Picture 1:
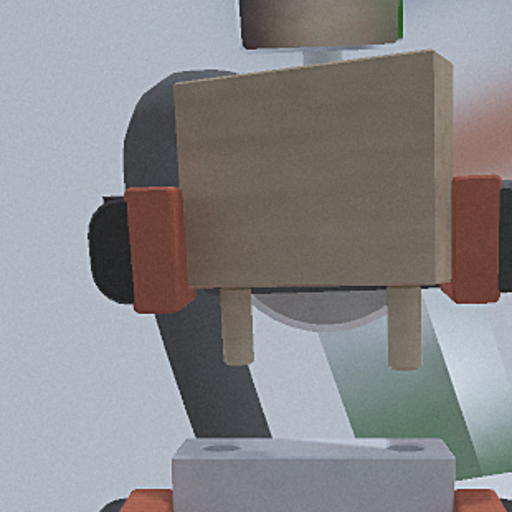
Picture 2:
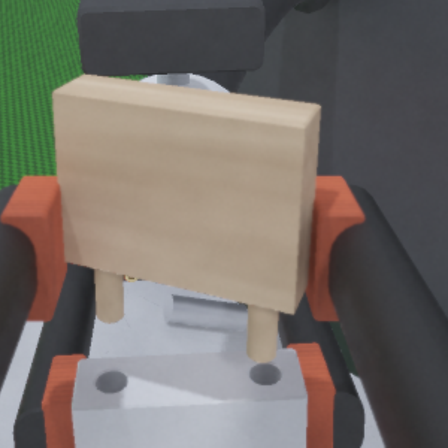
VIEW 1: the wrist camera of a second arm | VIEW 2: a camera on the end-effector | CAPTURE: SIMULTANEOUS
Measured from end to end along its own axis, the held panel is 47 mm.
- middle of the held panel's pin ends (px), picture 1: (318, 366)
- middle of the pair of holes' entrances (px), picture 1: (313, 446)
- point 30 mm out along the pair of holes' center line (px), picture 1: (313, 263)
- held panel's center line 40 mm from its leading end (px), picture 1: (310, 119)
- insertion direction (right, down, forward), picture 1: [0.00, 0.99, 0.15]
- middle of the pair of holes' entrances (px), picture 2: (188, 376)
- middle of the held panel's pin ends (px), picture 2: (183, 335)
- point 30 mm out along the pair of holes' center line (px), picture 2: (184, 244)
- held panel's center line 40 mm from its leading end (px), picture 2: (183, 136)
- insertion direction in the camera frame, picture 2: [0.03, 0.94, 0.35]
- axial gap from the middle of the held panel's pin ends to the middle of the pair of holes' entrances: 13 mm
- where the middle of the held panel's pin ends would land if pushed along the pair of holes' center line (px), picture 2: (185, 391)
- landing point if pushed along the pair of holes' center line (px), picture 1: (318, 441)

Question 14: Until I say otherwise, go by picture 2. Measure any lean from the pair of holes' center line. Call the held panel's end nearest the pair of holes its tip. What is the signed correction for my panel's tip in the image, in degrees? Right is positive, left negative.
2°

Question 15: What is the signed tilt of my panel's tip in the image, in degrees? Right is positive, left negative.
-2°

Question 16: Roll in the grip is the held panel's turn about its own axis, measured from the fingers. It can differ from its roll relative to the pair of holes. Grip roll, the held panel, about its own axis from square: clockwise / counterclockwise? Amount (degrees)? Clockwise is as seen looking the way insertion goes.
clockwise, 22°

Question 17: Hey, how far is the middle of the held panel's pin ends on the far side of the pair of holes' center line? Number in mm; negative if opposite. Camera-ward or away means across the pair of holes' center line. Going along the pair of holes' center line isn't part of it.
-4

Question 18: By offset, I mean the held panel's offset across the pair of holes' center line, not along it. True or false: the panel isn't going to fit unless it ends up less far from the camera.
False

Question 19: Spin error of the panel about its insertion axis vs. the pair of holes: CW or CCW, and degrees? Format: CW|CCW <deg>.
CW 24

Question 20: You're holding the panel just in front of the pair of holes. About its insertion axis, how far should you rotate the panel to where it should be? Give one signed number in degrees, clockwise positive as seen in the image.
-24°

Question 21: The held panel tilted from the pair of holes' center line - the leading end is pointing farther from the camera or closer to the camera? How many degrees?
closer, 1°

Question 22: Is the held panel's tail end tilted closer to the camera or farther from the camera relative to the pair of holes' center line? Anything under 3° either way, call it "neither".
neither

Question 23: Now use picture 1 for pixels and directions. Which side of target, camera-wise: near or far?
Far.

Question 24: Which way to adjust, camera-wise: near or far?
Near.
